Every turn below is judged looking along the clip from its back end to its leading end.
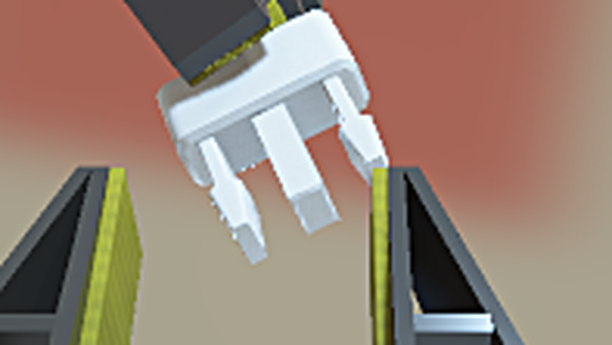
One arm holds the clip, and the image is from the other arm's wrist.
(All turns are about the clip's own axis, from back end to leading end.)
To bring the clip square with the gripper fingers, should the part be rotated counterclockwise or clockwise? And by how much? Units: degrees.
clockwise, 10.9 degrees
